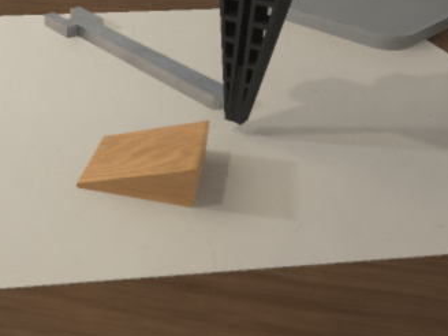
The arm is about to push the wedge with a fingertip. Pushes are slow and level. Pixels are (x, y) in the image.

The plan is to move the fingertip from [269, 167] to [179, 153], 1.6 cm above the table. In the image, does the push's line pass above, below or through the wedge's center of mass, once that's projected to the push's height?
Through it

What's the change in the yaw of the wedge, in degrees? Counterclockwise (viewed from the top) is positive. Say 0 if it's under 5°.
0
